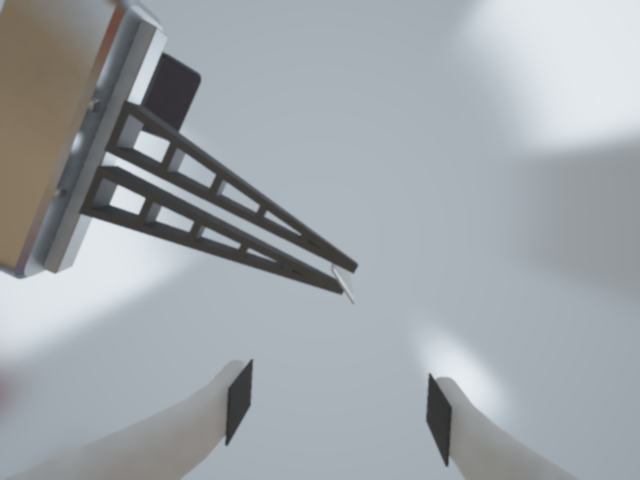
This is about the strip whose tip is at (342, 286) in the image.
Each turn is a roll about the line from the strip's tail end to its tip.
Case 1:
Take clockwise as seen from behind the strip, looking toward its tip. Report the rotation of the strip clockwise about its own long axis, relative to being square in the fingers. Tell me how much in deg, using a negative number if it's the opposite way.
-30.2

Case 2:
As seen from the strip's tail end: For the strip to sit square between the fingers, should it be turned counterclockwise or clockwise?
Clockwise

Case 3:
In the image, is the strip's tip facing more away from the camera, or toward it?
Toward

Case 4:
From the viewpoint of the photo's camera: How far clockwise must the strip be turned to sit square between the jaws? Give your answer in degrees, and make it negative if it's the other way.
-30.2

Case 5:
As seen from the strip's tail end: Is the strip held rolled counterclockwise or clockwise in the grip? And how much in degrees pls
Counterclockwise, 30.2 degrees
